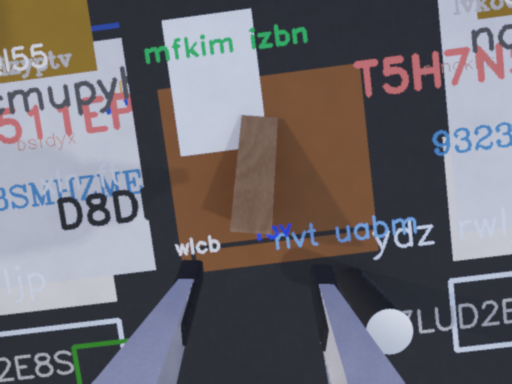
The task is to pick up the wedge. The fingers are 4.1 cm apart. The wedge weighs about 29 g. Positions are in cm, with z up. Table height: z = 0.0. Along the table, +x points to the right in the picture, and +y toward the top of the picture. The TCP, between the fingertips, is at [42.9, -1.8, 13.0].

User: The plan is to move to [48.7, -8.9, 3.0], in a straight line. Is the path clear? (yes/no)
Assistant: no

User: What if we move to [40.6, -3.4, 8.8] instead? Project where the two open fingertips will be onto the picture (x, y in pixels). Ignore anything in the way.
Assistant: [173, 274] and [252, 277]

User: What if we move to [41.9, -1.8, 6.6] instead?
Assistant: [204, 235] and [276, 238]

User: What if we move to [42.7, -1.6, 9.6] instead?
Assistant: [209, 243] and [294, 246]

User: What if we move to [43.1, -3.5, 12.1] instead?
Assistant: [212, 302] and [311, 305]
